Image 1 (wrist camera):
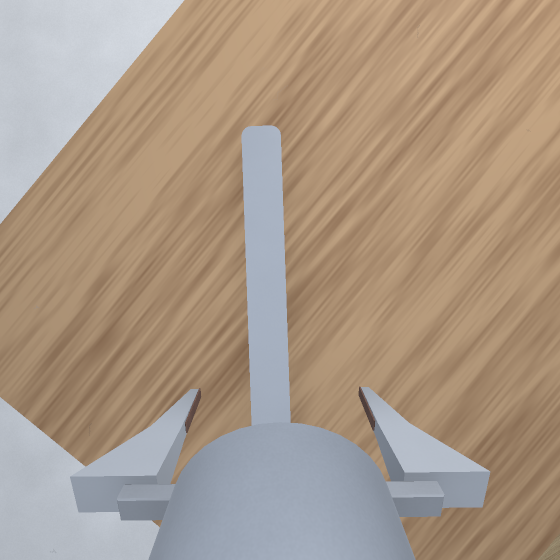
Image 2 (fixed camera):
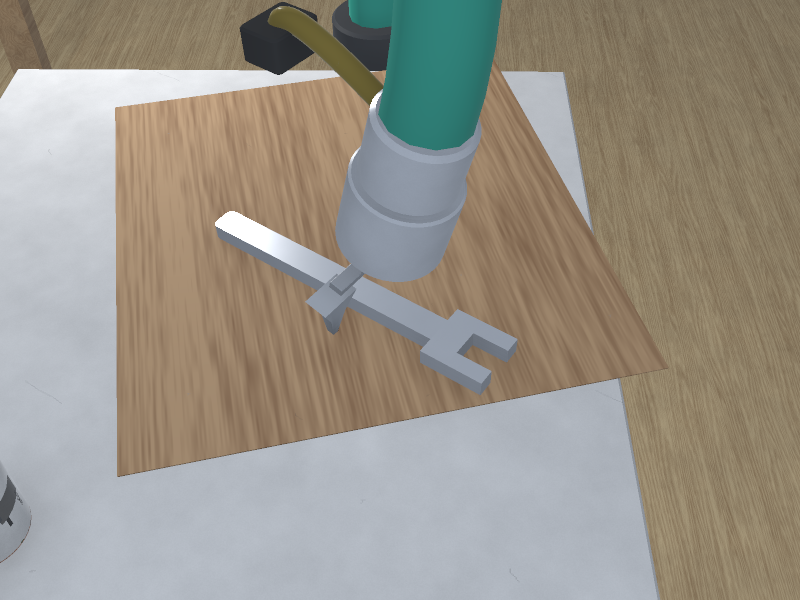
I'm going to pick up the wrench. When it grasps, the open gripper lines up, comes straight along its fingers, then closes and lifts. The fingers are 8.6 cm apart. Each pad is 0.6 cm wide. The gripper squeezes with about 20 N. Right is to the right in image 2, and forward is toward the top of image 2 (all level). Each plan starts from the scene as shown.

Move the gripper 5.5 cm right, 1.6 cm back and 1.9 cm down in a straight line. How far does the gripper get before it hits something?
About 2.5 cm

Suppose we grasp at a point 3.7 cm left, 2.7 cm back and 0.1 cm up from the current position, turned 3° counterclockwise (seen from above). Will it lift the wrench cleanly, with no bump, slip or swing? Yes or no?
No

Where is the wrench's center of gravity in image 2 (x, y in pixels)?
[362, 295]

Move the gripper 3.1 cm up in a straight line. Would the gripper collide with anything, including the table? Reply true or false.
false

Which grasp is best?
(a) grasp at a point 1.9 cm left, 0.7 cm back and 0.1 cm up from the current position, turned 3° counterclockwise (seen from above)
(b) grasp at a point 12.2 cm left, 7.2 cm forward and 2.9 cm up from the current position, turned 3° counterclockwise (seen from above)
(a)

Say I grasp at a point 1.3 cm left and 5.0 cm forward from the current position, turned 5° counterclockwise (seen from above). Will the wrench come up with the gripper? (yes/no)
no

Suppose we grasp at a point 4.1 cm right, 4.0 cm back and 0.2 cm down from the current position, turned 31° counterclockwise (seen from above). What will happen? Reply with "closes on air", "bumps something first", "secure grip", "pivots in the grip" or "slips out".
pivots in the grip

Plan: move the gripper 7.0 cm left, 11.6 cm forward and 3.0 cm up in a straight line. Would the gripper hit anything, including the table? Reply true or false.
false

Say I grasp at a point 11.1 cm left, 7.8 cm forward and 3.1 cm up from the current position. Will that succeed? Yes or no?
No

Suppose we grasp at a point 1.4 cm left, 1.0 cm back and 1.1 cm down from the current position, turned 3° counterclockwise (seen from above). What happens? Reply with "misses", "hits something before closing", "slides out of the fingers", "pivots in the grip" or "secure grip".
hits something before closing

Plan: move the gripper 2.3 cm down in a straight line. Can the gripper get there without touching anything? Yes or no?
No
